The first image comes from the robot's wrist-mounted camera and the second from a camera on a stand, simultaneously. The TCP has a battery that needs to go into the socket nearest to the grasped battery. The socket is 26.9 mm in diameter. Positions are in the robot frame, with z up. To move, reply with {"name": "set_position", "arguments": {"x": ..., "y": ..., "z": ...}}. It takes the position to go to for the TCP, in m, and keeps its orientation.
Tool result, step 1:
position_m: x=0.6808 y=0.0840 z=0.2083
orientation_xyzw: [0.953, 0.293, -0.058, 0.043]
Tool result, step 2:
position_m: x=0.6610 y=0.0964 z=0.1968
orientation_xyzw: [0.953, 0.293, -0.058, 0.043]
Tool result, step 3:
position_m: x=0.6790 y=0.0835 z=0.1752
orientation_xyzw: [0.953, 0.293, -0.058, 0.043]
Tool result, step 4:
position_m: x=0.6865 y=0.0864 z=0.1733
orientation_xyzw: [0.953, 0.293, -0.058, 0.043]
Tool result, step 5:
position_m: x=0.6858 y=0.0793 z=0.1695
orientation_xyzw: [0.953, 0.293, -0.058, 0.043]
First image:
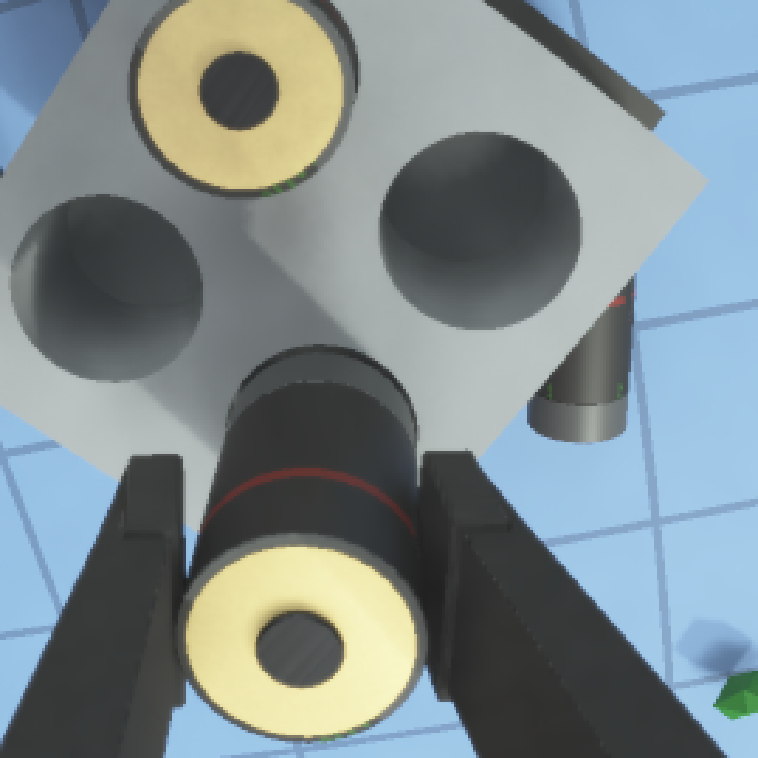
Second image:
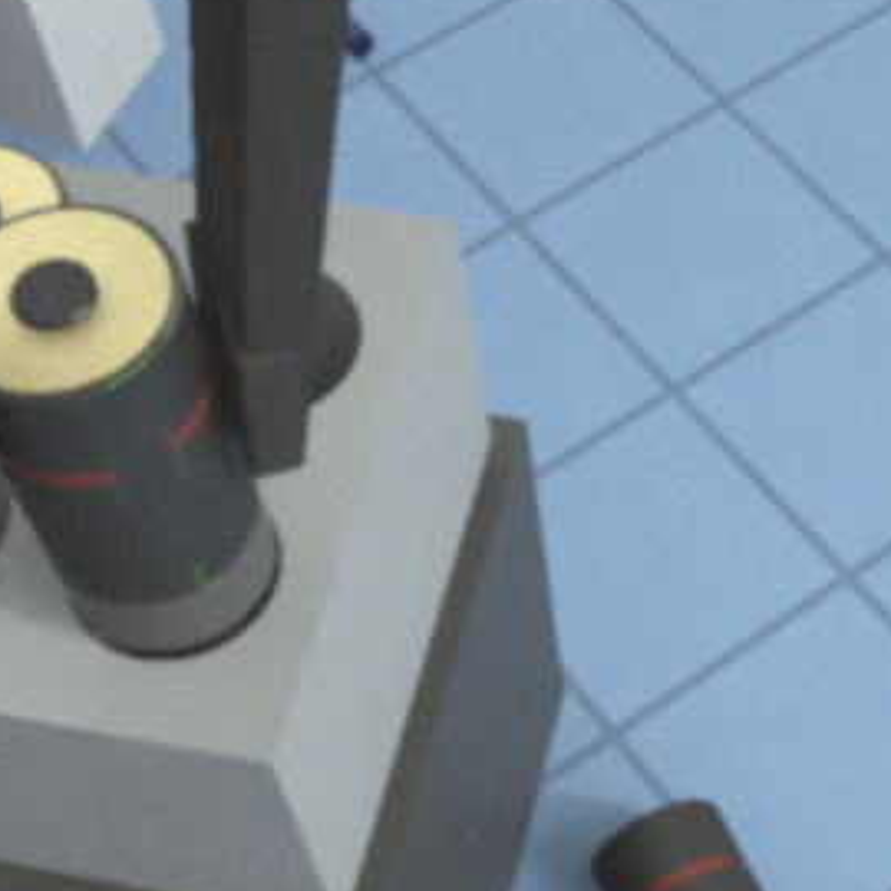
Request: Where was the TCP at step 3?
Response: x=0.6790 y=0.0835 z=0.1752
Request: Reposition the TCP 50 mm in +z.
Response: {"name": "set_position", "arguments": {"x": 0.6858, "y": 0.0793, "z": 0.2195}}
